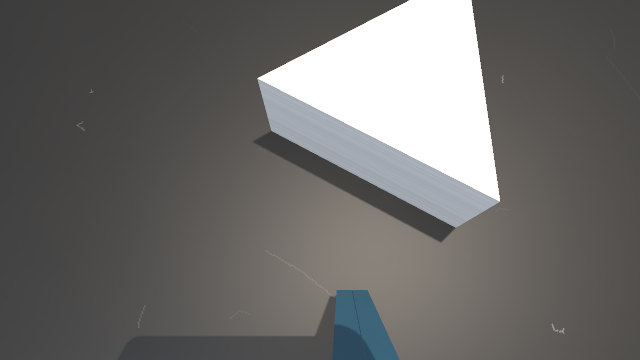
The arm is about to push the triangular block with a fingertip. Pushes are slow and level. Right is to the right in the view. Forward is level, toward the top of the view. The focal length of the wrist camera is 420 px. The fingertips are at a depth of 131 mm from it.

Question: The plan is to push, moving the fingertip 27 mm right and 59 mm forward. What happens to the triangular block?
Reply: It slides, and turns counterclockwise by about 35° (seen from above).

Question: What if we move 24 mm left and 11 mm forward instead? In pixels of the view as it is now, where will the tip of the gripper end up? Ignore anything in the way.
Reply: (273, 270)

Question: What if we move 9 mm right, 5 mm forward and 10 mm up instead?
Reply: (384, 289)
